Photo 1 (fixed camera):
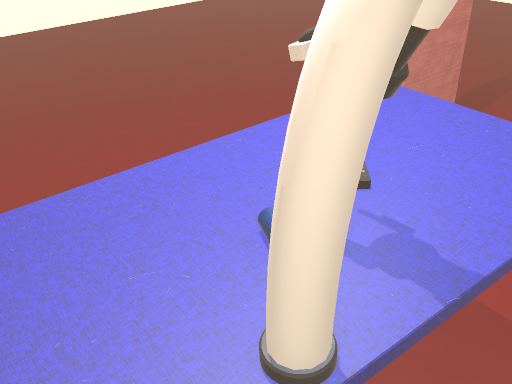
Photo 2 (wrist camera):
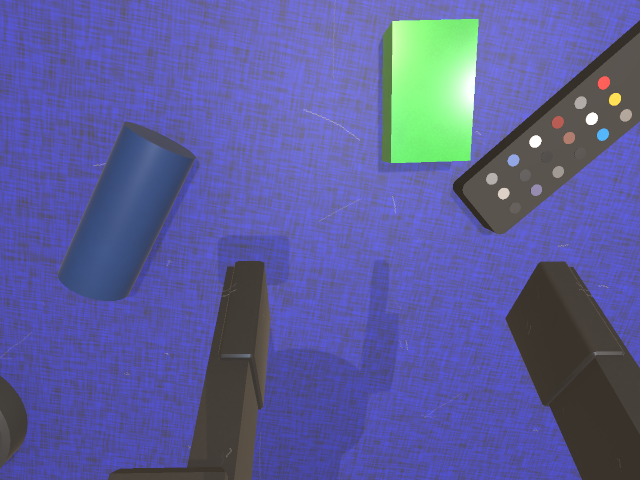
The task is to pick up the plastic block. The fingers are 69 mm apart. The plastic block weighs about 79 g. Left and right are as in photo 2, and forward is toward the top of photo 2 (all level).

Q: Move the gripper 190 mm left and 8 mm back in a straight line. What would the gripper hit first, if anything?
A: Nothing
